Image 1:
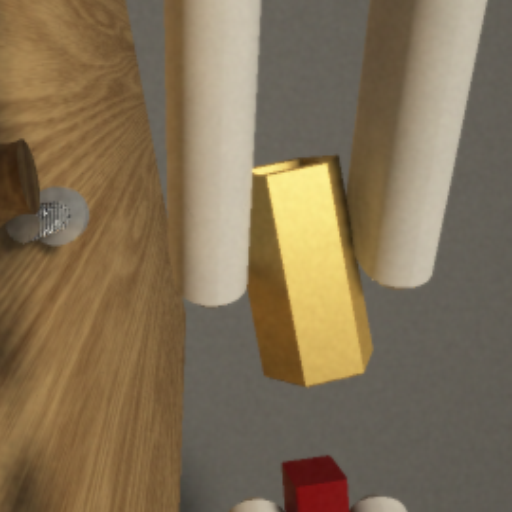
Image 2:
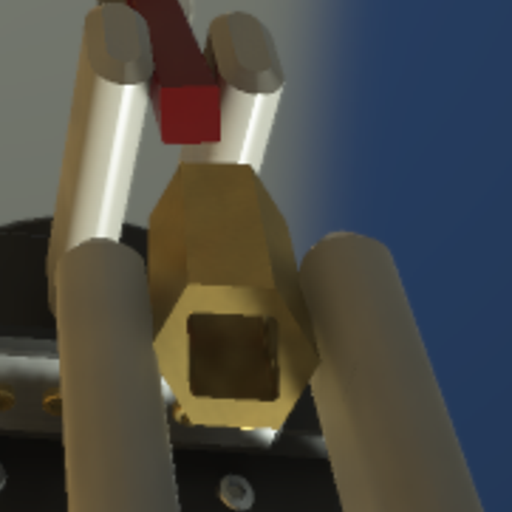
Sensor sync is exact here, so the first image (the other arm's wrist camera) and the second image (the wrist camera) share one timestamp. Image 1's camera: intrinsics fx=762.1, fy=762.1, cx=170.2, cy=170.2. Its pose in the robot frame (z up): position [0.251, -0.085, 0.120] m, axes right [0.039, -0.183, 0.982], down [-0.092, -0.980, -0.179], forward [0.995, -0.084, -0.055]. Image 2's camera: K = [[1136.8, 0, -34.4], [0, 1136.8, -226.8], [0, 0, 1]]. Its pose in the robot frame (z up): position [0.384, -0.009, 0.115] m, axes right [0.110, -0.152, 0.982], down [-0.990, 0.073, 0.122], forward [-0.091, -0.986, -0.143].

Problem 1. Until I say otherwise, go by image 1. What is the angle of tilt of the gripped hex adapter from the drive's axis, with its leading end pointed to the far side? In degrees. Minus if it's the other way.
1
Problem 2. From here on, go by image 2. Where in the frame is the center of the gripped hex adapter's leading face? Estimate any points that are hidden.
(216, 217)
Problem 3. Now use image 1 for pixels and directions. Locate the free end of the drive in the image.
(313, 470)
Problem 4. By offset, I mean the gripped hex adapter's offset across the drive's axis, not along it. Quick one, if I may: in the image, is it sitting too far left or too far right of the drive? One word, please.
right
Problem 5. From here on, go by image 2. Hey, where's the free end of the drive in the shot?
(190, 115)
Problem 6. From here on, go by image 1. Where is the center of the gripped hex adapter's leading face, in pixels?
(319, 364)
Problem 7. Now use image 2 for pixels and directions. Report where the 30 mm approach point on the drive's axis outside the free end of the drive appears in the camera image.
(241, 256)
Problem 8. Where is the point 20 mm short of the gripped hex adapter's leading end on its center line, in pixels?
(230, 336)
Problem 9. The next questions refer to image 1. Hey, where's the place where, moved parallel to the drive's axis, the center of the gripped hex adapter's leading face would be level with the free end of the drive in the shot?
(328, 488)
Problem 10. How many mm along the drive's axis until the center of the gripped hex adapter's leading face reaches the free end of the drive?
14.5 mm
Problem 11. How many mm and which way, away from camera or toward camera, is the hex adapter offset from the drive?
4.1 mm toward the camera.
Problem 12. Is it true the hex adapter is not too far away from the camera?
Yes
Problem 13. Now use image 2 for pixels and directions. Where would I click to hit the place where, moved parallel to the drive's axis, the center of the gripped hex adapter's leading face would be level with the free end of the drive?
(195, 154)
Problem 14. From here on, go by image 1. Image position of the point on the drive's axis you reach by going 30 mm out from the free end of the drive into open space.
(295, 223)
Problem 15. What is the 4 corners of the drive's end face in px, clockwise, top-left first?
(280, 462), (330, 454), (348, 479), (295, 487)
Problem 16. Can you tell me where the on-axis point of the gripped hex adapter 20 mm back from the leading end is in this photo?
(287, 191)
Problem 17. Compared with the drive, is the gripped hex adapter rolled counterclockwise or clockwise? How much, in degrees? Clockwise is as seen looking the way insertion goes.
Clockwise, 1°
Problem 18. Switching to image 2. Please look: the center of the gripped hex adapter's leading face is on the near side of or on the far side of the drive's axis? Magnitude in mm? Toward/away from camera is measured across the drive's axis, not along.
Far side, 4.3 mm
